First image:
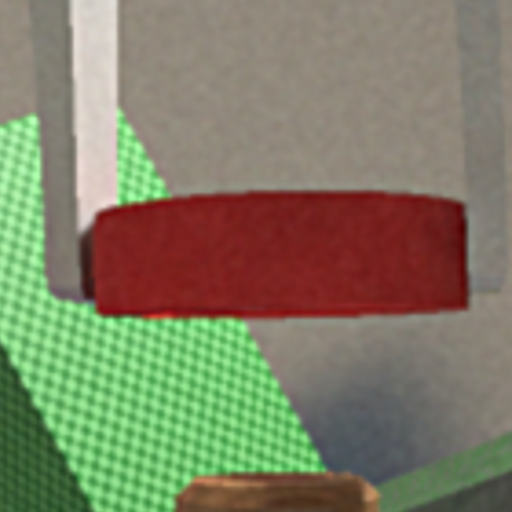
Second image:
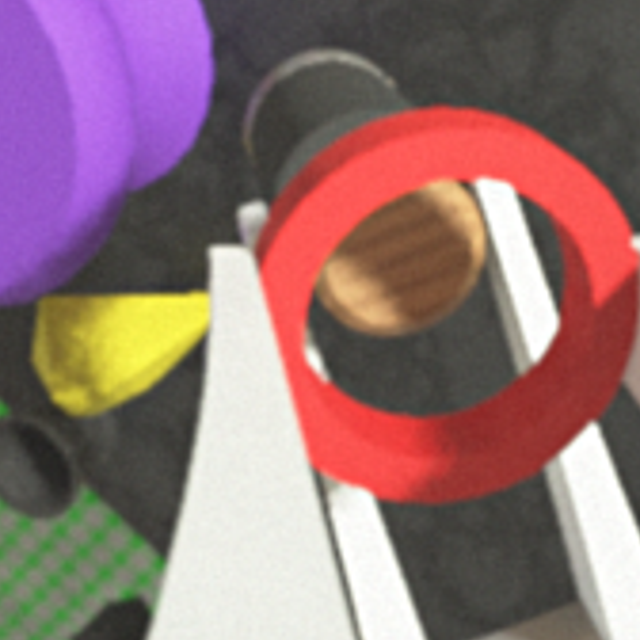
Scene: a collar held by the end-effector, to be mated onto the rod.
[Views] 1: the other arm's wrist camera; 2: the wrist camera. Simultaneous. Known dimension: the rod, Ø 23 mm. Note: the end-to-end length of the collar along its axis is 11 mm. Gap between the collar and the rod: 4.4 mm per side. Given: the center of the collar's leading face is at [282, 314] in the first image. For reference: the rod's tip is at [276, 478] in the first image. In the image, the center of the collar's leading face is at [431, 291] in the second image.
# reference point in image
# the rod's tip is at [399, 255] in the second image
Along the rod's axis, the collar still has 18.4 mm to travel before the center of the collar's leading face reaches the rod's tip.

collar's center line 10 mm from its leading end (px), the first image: [280, 225]
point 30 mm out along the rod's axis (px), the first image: [274, 210]
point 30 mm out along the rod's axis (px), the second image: [446, 335]
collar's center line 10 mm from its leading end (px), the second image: [449, 320]
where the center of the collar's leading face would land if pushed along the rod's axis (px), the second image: [404, 247]
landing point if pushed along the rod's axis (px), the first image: [282, 477]

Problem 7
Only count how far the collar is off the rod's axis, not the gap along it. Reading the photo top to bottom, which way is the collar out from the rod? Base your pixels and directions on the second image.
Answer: Toward the top

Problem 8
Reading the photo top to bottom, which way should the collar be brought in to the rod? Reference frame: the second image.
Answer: Toward the bottom

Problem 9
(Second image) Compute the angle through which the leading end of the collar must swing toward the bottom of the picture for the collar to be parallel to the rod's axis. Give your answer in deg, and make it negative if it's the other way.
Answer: 0
